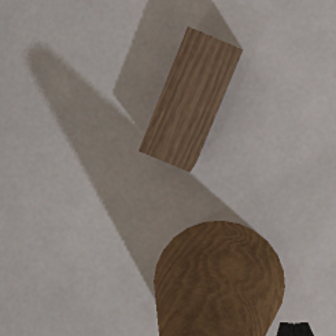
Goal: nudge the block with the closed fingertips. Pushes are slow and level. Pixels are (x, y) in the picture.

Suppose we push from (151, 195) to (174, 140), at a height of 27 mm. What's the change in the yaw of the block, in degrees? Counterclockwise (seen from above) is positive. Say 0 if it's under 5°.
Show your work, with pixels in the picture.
In the picture, it goes mostly up.
The center of mass is at (192, 98).
The push's line passes through the center of mass.
Pushing up, through the center of mass, slides it with almost no turn.
Answer: 0
